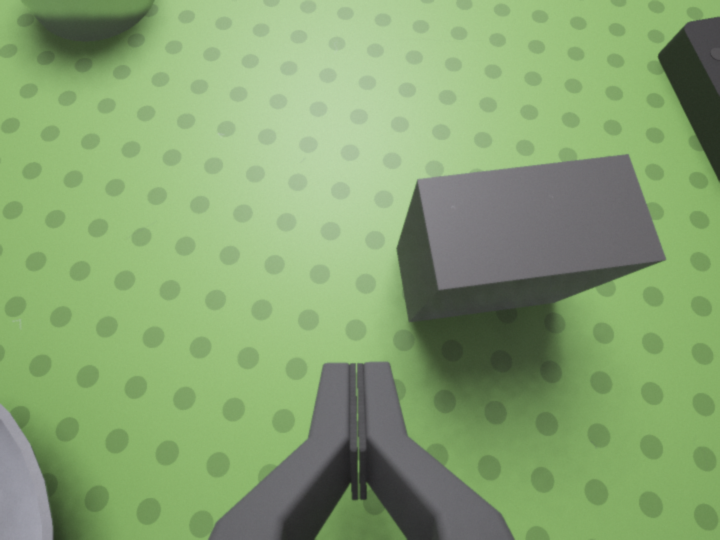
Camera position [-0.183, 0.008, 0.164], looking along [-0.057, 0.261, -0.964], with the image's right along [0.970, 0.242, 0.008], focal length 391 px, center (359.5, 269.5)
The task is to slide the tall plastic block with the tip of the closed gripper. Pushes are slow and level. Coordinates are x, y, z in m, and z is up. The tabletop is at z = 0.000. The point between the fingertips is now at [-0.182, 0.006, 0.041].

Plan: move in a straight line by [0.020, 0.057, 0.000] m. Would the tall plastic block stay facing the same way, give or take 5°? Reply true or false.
false
